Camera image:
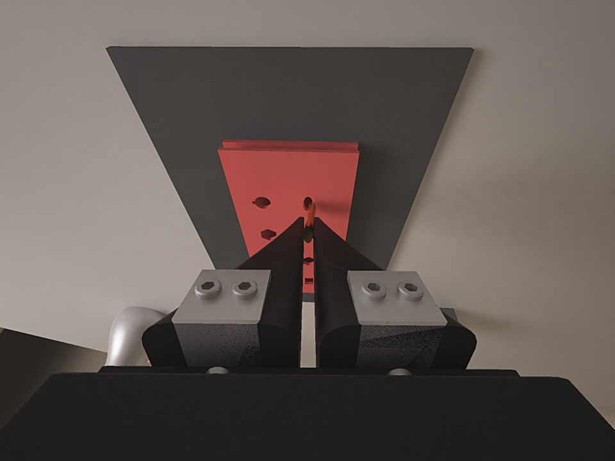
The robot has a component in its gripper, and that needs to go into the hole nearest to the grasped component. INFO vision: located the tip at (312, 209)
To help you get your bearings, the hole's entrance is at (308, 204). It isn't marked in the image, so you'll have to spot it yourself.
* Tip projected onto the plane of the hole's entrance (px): (312, 206)
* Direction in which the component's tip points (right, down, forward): [0.08, -0.46, 0.88]

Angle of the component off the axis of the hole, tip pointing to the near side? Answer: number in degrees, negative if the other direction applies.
-20

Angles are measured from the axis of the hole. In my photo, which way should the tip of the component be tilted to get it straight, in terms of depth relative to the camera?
Toward the camera

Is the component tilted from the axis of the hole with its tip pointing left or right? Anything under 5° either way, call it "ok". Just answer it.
ok

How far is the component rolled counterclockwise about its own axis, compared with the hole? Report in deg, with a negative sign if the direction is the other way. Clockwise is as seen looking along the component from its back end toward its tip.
0

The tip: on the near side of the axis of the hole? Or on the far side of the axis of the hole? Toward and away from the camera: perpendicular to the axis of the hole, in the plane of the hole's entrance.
Far side

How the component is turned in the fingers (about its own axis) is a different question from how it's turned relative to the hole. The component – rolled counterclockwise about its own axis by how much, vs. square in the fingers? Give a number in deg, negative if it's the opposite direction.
0
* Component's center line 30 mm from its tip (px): (308, 233)
